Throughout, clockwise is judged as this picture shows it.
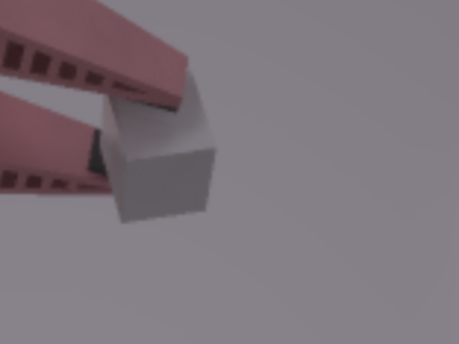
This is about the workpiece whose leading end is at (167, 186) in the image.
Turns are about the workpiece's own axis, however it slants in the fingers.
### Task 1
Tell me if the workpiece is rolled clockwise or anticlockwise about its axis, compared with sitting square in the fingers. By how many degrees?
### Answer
11 degrees anticlockwise

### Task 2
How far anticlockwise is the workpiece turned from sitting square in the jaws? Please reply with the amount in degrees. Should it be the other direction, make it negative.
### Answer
11
